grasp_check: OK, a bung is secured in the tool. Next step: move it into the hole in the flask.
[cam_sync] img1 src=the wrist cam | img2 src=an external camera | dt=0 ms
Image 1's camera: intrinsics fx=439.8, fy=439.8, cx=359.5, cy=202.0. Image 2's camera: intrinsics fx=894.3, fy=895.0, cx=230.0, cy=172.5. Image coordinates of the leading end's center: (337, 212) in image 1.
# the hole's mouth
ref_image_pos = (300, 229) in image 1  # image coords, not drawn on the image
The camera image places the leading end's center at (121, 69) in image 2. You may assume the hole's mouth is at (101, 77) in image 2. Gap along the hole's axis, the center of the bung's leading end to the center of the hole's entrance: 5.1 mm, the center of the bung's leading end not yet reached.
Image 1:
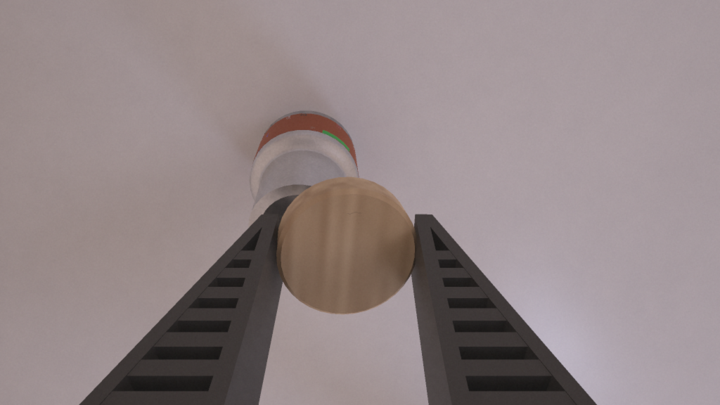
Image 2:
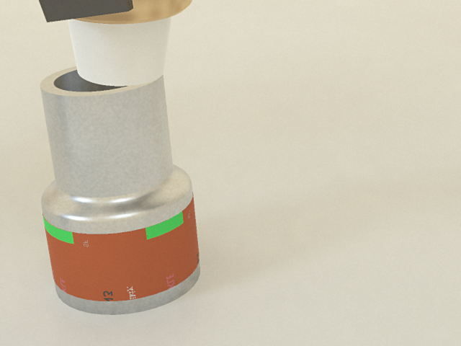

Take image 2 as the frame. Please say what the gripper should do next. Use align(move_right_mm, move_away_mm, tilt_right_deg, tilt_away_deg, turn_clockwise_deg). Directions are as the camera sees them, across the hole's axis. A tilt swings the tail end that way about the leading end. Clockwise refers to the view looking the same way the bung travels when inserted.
align(-4.9, 13.5, -5, 7, 0)
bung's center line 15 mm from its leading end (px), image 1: (343, 235)
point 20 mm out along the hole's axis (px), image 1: (295, 270)
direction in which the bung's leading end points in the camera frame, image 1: [-0.15, -0.37, 0.92]
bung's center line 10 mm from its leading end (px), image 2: (120, 28)
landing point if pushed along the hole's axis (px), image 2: (123, 90)
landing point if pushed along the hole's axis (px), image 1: (337, 204)
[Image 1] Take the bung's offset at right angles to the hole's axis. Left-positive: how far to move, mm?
11 mm
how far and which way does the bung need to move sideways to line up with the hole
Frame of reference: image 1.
11 mm left
